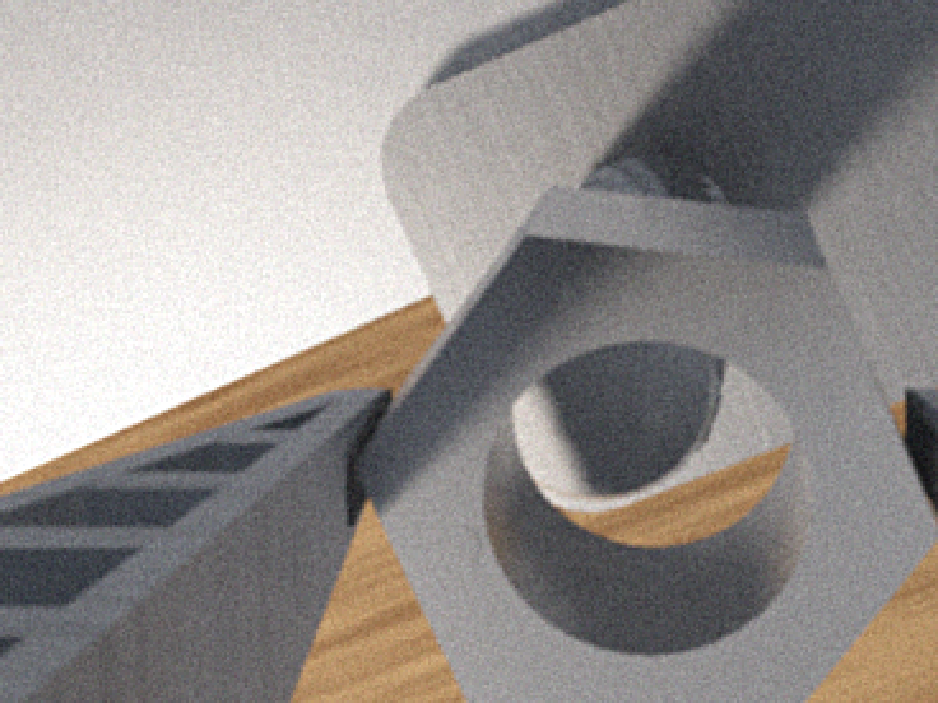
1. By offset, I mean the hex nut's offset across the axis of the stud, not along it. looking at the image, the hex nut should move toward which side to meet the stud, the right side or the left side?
the left side
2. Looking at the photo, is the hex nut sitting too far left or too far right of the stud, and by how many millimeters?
Too far right, 6.0 mm
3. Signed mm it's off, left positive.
-6.0 mm
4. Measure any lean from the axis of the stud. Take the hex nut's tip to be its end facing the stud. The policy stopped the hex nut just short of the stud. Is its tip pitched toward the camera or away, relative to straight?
Its tip is pitched away from the camera.
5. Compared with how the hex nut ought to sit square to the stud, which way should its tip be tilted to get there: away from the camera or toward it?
Toward it
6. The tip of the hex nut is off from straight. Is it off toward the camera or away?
away
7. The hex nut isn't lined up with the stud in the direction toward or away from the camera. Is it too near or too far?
Too near
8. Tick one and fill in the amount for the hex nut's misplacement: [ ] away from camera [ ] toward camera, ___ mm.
Toward camera, 2.0 mm
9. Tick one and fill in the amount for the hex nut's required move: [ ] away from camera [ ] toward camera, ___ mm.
Away from camera, 2.0 mm
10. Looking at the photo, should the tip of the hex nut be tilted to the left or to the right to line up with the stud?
To the right.
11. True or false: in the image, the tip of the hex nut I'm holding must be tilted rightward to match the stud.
True
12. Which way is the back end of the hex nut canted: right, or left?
It's canted right.
